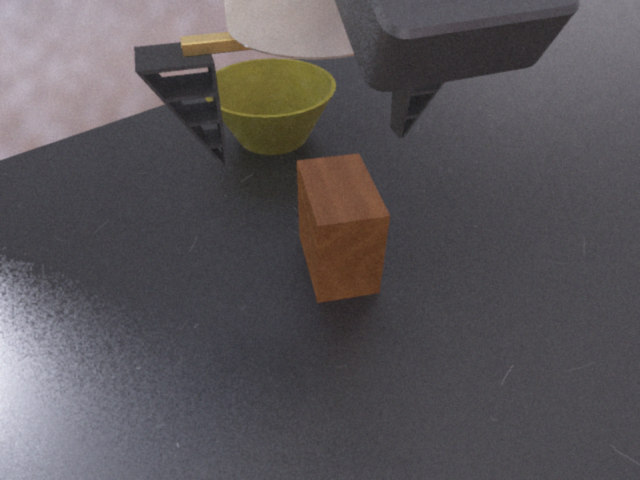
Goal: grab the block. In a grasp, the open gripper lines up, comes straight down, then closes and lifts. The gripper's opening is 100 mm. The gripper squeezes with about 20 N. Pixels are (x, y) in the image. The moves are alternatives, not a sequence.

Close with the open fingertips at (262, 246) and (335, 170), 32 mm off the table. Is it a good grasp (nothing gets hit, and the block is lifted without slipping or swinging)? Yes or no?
No

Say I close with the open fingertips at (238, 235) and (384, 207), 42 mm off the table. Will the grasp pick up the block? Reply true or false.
true

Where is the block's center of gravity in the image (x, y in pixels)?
(338, 227)

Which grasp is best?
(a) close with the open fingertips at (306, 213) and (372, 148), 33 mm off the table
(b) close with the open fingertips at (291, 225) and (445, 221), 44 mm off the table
(b)

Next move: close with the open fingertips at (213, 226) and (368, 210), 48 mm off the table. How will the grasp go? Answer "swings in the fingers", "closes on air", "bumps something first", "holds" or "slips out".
bumps something first

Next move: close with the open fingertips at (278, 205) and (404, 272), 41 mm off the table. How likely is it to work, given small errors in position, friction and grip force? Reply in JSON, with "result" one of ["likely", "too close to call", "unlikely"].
{"result": "too close to call"}
